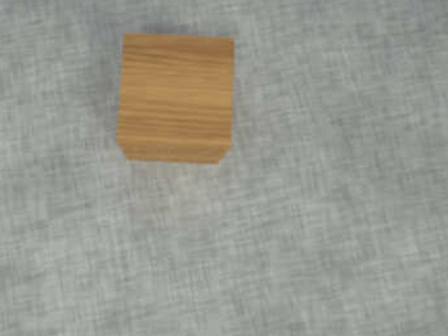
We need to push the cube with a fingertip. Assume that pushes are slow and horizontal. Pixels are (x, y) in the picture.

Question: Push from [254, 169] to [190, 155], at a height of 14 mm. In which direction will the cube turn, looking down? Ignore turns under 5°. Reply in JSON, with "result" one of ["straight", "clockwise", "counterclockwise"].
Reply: {"result": "clockwise"}
